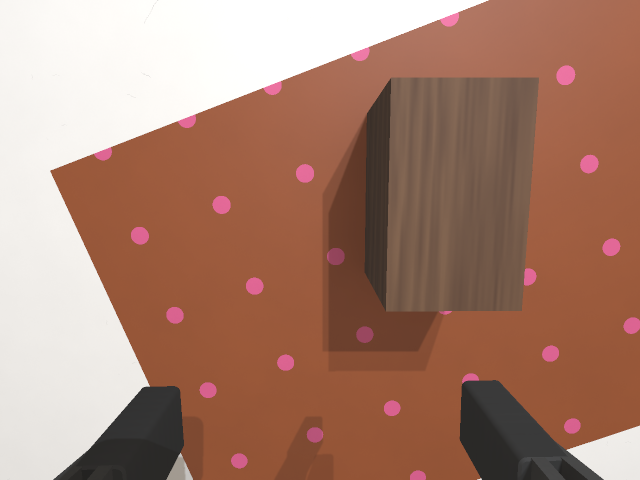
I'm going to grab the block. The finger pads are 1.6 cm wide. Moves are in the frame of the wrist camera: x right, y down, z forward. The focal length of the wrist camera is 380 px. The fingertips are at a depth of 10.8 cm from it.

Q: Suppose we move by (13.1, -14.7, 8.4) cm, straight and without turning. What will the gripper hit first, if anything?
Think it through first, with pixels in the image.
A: Path of the gripper's tip: (321, 414) to (578, 47)
Height above the table: 13.8 cm to 3.4 cm
After 12.7 cm, a finger hits the block at (409, 127).
Answer: The block

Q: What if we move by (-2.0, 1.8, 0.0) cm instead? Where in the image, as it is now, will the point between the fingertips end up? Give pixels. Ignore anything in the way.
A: (251, 478)

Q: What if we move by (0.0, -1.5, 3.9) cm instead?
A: (321, 329)
